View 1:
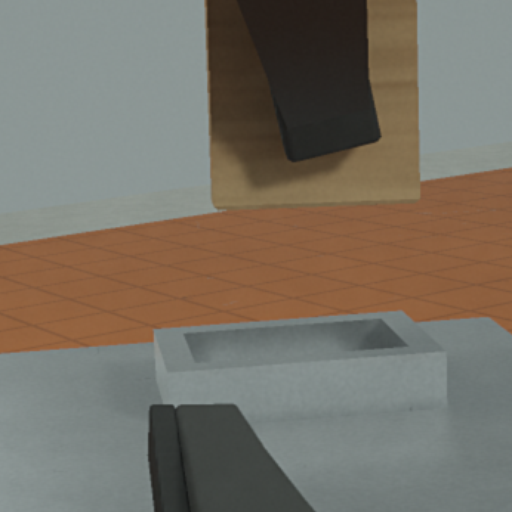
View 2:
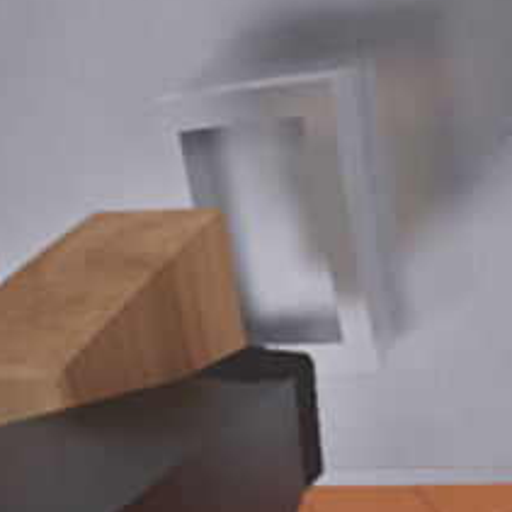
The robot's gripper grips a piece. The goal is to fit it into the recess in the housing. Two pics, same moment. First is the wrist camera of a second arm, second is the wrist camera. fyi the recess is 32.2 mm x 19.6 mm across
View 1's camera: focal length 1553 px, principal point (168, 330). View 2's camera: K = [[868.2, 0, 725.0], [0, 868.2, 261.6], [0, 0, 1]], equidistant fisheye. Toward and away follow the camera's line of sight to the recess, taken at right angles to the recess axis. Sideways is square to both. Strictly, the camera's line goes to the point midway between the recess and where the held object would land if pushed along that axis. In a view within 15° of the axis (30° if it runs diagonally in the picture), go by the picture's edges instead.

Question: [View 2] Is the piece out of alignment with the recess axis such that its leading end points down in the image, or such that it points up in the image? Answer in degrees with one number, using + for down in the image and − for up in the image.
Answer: -4

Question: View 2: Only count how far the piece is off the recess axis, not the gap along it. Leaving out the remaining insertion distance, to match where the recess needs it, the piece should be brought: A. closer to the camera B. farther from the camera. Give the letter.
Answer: A

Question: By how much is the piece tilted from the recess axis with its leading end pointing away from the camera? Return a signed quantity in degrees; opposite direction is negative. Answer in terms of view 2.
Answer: 4

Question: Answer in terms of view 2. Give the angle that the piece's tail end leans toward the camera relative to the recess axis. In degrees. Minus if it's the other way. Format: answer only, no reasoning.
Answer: 4

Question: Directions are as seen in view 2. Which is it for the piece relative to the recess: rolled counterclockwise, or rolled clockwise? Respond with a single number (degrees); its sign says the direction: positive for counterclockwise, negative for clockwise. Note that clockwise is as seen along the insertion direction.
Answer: -5

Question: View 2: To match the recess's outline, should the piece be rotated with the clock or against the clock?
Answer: against
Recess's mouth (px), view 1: (292, 339)
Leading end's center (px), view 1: (311, 204)
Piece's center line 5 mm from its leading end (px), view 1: (311, 171)
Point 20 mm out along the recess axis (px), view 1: (286, 212)
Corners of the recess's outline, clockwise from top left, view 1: (183, 333), (381, 318), (409, 346), (195, 363)
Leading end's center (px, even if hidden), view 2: (180, 328)
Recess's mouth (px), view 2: (259, 239)
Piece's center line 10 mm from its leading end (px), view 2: (148, 369)
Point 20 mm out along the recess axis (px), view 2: (192, 296)
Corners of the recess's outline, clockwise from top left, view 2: (178, 131), (303, 116), (344, 343), (226, 347)
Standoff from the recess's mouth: 21 mm
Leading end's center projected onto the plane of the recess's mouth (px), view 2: (251, 264)
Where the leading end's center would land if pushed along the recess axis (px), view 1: (317, 341)
